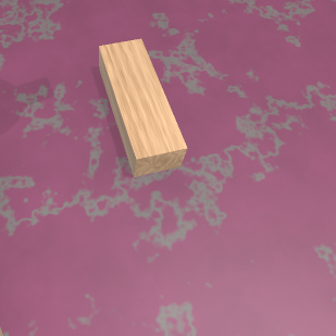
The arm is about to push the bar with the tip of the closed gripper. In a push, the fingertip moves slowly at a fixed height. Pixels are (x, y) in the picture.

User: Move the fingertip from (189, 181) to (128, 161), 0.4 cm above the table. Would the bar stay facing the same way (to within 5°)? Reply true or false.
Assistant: false
